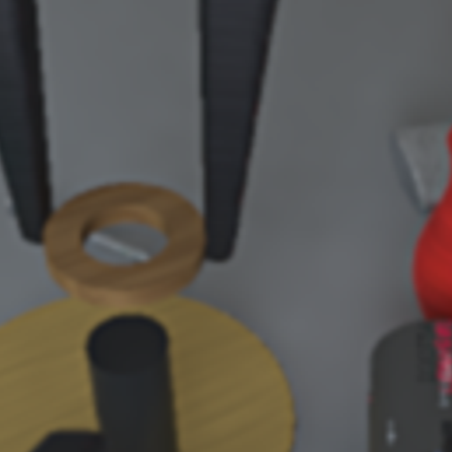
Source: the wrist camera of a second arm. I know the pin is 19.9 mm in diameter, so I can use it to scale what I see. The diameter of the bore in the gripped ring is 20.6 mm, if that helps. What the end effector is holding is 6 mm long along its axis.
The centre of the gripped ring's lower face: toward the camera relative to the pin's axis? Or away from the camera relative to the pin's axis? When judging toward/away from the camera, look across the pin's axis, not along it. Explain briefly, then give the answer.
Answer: Lower end at (126, 251), pin at (127, 343)
Gap along the axis ≈ 19.0 mm
Pushed straight on, it lands at (133, 309)
Its miss has a component of 32.9 px away from the camera
Scale that way ≈ 3.01 px/mm
Offset = 32.9 / 3.01 = 10.9 mm
Answer: away
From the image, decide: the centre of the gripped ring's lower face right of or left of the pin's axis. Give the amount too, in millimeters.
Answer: right, 2.3 mm
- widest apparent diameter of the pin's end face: 85 px
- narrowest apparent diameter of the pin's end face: 61 px
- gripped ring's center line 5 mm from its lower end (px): (125, 235)
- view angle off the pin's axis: 44°
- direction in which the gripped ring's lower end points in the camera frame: [-0.02, 0.77, 0.64]
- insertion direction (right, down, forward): [0.01, 0.77, 0.64]
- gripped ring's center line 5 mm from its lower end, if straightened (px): (124, 235)
